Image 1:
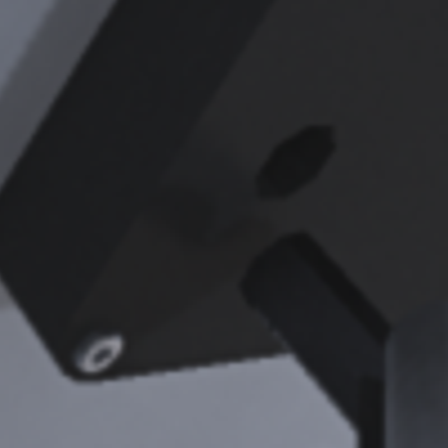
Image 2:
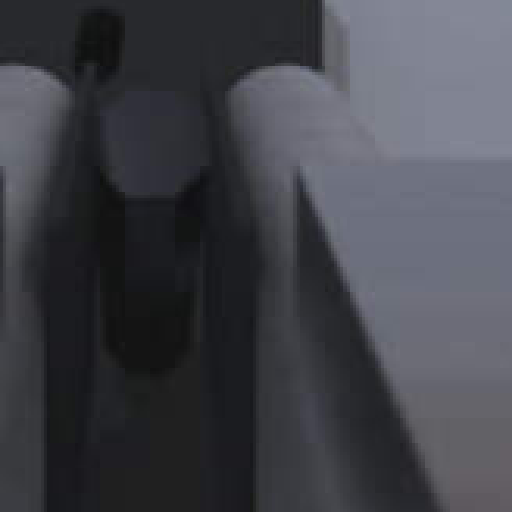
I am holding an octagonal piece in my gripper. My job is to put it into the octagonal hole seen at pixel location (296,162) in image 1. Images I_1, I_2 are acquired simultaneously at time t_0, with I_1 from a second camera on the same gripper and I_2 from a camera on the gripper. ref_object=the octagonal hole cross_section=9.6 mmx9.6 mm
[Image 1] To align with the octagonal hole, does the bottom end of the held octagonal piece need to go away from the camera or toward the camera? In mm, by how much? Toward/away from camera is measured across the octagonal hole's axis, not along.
Toward, 6.2 mm
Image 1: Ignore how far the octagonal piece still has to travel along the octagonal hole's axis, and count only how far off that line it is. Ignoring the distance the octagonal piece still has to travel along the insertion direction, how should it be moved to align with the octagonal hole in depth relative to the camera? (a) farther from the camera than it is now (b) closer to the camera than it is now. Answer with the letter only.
b
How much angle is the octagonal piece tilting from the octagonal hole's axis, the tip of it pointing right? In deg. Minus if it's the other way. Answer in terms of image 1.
-1
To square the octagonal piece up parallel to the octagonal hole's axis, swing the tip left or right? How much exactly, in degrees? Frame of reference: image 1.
Right, 1°
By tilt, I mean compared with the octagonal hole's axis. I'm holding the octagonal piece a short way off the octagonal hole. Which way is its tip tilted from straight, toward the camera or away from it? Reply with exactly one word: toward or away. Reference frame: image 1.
toward
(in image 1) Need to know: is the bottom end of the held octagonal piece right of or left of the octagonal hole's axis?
Left
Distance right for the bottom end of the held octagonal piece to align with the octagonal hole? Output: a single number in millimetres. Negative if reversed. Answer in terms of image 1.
+8.2
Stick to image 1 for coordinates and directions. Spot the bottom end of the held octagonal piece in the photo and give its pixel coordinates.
[275, 265]
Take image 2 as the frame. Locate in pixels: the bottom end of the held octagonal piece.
[146, 328]
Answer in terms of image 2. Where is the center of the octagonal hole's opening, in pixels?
[47, 342]
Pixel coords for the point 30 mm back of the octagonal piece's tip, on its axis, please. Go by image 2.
[149, 191]
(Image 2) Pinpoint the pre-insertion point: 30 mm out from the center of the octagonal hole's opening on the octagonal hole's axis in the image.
[24, 227]
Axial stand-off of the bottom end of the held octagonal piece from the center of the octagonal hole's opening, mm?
3.9 mm
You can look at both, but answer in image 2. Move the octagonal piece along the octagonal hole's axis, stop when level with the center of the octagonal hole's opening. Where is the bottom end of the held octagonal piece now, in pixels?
[146, 340]
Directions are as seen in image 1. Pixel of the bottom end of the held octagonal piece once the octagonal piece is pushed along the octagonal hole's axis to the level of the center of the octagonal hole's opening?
[254, 239]
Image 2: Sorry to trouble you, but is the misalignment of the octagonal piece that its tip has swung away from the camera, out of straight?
No
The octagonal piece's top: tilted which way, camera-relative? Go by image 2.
Away from the camera.
